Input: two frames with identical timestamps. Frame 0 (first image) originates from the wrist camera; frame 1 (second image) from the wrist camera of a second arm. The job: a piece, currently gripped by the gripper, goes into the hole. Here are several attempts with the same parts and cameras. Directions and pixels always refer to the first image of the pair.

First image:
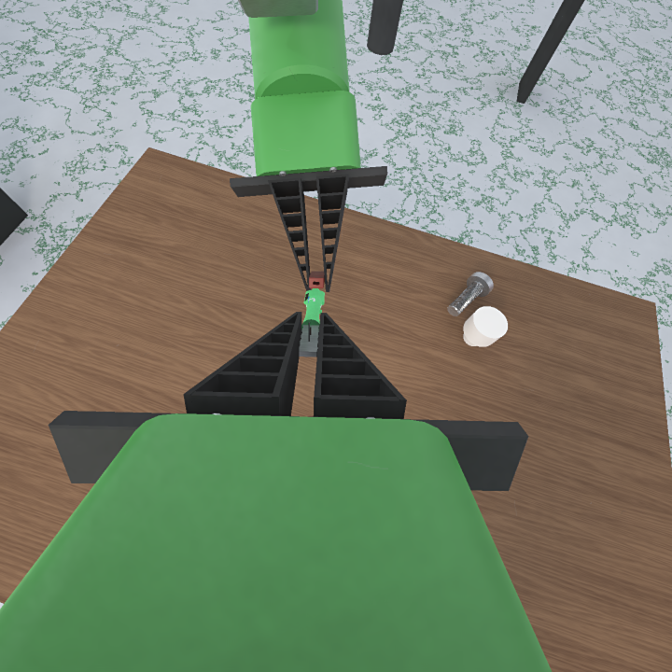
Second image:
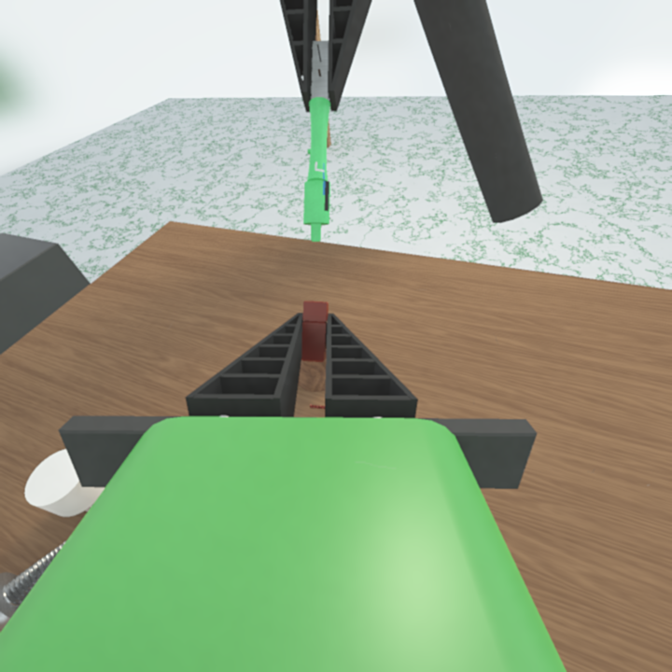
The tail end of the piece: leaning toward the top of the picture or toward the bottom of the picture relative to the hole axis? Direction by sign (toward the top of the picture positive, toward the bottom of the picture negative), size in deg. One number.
-4

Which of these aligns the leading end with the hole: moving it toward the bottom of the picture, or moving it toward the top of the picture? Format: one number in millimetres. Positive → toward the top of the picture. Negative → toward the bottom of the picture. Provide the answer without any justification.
-2
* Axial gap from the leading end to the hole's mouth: 24 mm

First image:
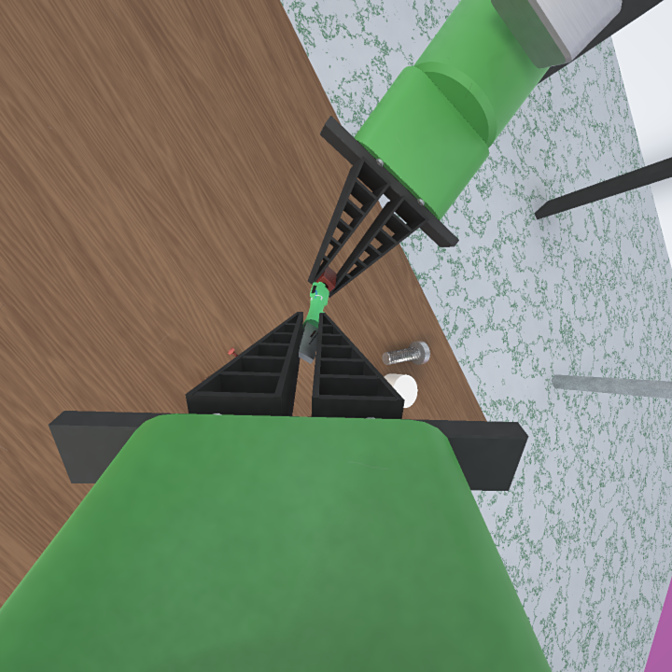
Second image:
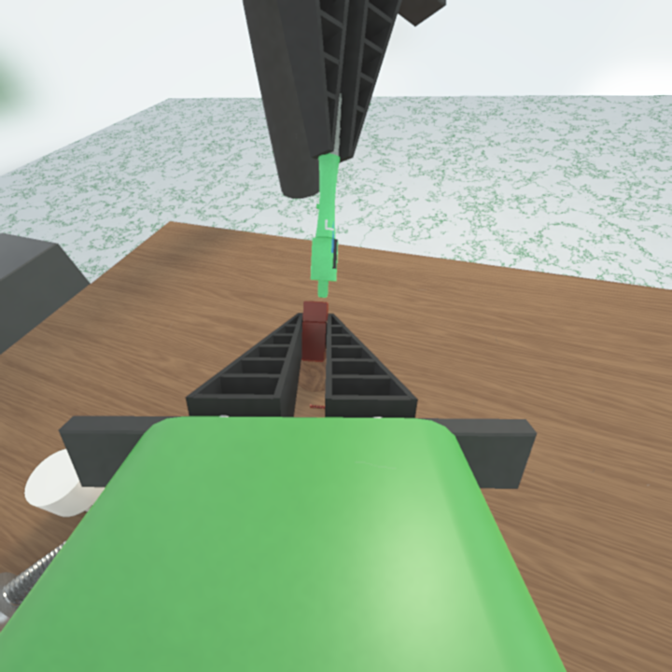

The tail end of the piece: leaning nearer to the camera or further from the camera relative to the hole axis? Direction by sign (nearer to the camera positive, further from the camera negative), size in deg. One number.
0

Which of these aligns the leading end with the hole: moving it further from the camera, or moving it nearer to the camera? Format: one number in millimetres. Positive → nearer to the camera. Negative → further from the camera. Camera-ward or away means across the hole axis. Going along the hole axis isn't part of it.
-1
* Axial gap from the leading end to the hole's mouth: 2 mm
